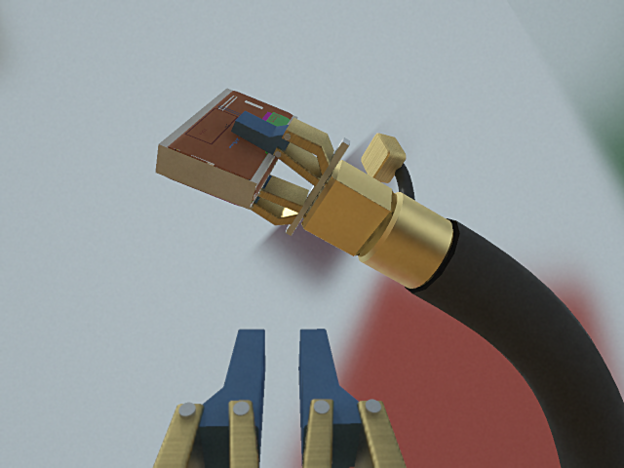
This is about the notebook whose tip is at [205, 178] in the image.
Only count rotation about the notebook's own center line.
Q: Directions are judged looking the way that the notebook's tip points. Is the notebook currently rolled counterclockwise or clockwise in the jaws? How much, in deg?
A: 8.9° clockwise
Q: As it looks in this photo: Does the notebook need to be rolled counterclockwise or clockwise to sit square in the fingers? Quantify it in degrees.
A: 8.9° clockwise
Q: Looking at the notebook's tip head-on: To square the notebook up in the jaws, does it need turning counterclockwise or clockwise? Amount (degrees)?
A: 8.9° clockwise
